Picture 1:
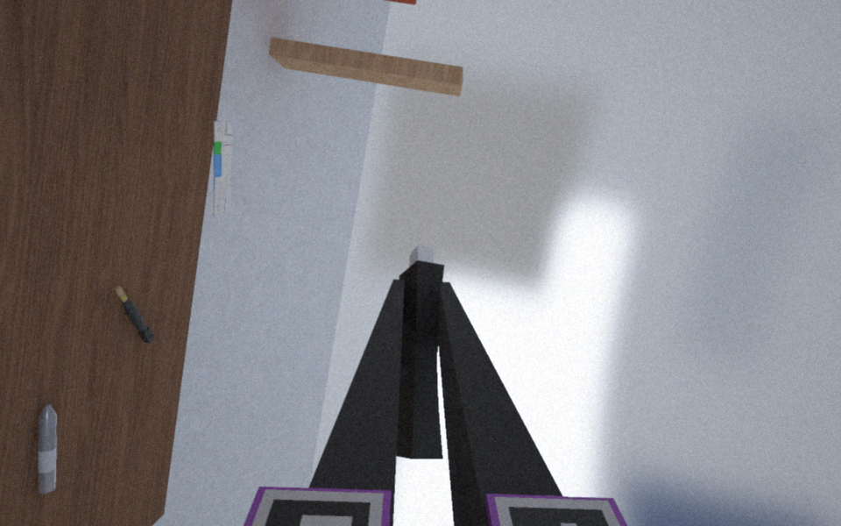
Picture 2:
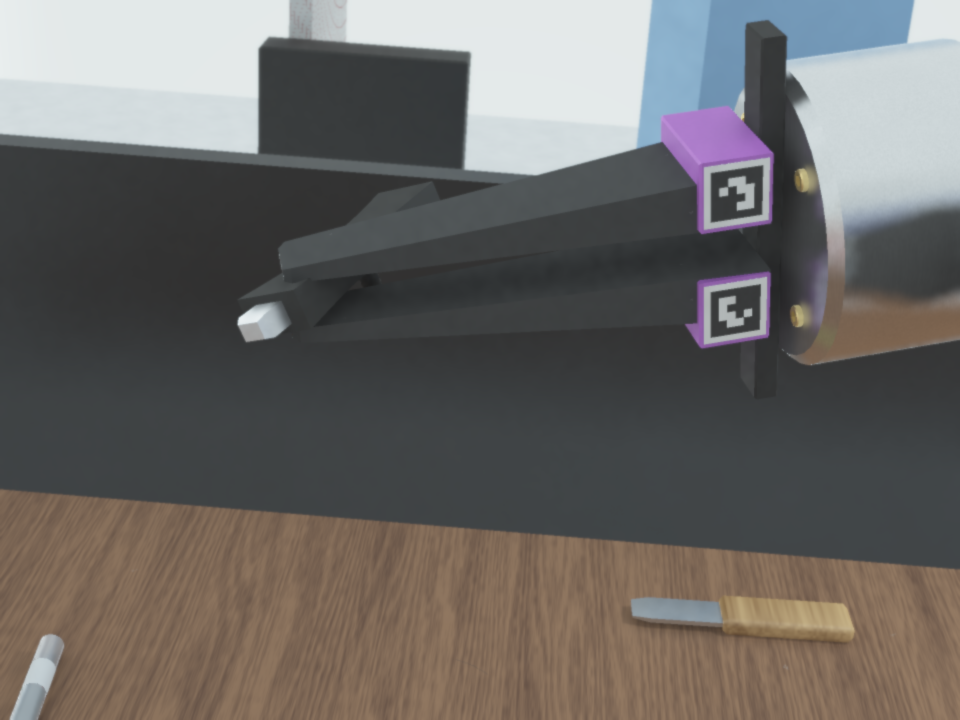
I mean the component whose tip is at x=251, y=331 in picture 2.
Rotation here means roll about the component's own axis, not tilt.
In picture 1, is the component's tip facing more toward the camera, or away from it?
Away
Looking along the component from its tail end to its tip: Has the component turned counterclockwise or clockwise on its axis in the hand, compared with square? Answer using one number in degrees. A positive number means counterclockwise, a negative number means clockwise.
-19.6
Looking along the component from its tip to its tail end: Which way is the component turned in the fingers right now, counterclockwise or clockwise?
Counterclockwise
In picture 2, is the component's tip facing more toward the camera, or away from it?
Toward
